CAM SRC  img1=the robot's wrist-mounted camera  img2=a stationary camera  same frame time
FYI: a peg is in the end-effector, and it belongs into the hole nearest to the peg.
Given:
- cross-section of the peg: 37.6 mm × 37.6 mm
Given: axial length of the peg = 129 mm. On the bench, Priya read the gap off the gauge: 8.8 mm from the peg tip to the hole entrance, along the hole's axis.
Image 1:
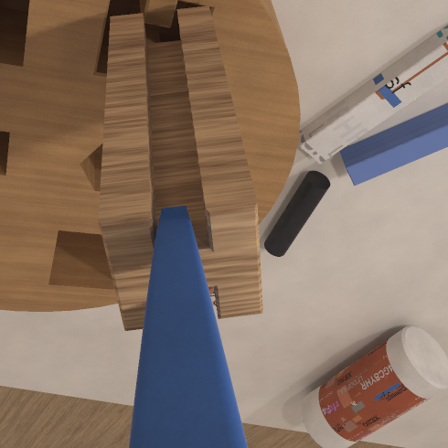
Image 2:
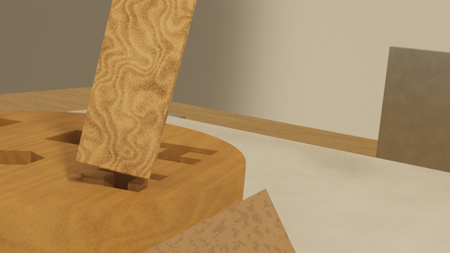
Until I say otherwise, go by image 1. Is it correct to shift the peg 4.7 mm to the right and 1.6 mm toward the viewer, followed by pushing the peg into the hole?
No. That move goes the wrong way. Swing the peg's back end 10° away from the viewer, pivoting on its tip. Roll it 20° clockwise, as seen from its back end. Shift the peg 4.7 mm to the left and 1.6 mm toward the viewer. Then push it straight in.

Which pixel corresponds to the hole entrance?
x=152, y=42

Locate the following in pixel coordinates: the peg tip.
x=166, y=56

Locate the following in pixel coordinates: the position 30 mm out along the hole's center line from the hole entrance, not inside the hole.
x=157, y=87

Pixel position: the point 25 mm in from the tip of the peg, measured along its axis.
x=168, y=85

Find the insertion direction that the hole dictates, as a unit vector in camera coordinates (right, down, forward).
[-0.14, -0.75, 0.64]

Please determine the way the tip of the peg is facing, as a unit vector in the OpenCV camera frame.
[-0.11, -0.63, 0.77]

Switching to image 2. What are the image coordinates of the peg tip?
x=117, y=162

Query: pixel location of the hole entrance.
x=121, y=176

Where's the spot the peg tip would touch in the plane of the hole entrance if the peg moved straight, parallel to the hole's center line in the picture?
x=116, y=178

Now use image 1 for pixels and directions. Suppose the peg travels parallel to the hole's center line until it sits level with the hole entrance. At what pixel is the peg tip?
x=164, y=44

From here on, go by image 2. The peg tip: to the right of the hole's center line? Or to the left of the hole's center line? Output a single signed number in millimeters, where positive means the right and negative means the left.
-2.3
